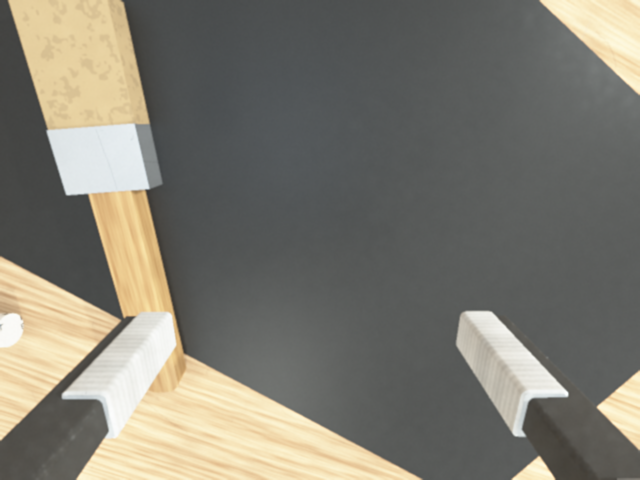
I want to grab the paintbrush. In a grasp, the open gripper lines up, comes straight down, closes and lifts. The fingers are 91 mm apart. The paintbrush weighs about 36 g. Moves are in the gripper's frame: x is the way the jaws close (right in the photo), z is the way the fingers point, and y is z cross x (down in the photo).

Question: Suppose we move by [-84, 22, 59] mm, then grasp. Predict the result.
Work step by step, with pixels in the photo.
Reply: Open fingertips: [58, 301] and [240, 300]
Their height above the table: 3 mm
Way in: clear.
The fingers overlap it by 9 mm from their tips.
Width at the pads: 18 mm
Once gripped, the pads press on it head-on.
Weight: about 36 g
Center of mass: [119, 198], 53 mm horizontally from the middle of where it's gripped
The pads can hold that.
Answer: It's held firmly, and lifts cleanly.
